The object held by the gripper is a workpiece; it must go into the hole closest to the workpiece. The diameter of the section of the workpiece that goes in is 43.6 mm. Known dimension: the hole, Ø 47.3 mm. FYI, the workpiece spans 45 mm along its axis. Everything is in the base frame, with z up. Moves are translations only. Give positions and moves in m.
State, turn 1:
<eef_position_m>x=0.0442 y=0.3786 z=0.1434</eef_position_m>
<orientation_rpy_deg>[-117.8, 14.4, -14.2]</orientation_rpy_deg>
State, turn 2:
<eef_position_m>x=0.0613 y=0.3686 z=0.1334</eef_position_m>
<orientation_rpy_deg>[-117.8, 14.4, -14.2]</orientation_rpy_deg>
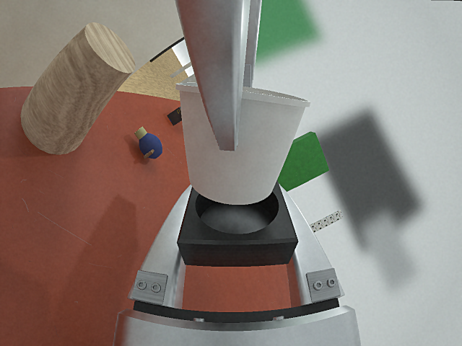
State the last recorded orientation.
[-117.8, 14.4, -14.2]
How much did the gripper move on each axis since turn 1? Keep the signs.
x=0.0171 y=-0.0100 z=-0.0100
